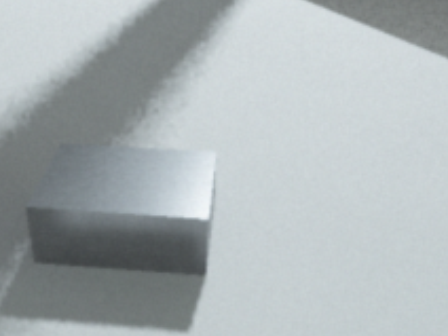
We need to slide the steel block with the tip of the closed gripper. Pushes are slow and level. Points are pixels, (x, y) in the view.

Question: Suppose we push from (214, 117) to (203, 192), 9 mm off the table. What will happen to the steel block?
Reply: It slides, and turns clockwise by about 25° (seen from above).
